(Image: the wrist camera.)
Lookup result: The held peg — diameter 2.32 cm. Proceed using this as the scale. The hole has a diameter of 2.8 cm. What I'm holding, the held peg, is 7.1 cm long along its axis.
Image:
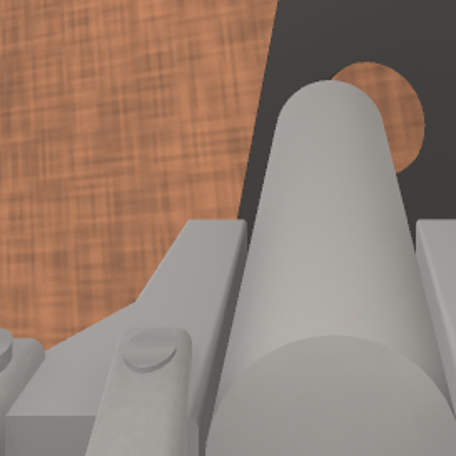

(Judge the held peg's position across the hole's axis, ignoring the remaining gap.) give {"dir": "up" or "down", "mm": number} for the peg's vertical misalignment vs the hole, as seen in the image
{"dir": "up", "mm": 0.9}
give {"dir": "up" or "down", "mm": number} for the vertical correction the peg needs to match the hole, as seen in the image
{"dir": "down", "mm": 0.9}
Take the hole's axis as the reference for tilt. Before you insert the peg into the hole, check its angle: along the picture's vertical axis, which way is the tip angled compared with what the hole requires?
Up
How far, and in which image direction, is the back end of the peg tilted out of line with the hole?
17° to the right
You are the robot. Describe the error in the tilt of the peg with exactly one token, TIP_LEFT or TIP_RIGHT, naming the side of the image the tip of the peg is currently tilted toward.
TIP_LEFT
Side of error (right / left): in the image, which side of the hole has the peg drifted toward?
Left
